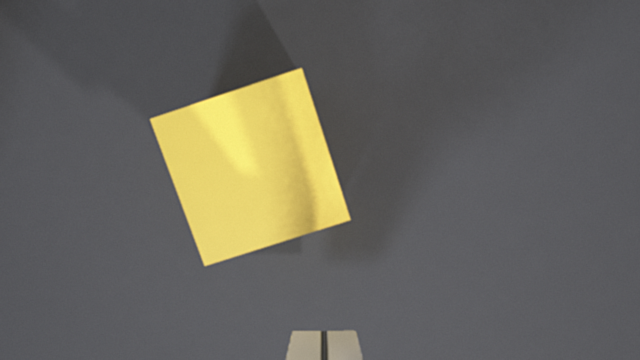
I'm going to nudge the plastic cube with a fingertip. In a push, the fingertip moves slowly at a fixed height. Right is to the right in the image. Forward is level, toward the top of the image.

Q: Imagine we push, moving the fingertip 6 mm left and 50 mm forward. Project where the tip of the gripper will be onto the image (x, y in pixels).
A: (304, 193)

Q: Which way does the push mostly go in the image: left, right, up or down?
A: up

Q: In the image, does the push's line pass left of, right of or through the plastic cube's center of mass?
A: Right of it

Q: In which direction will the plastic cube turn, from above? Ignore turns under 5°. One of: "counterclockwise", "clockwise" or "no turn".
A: counterclockwise
